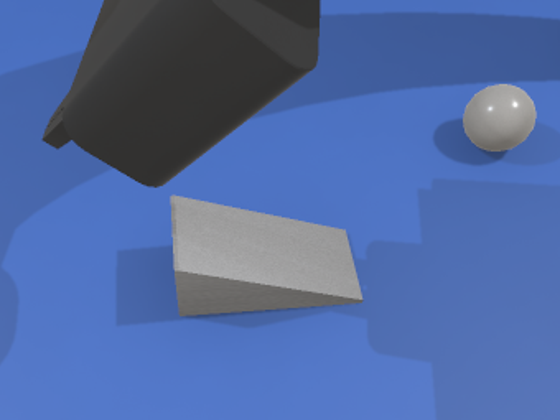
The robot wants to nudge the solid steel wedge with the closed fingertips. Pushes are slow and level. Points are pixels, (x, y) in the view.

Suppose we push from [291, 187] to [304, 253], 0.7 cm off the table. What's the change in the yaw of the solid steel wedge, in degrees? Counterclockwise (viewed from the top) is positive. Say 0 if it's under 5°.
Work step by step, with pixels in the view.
In the view, it goes mostly down.
The center of mass is at [240, 259]. Projected to the push's height, it's at [240, 267].
The push's line passes right of the center of mass.
Pushing down, right of the center of mass, turns it clockwise.
Answer: -23
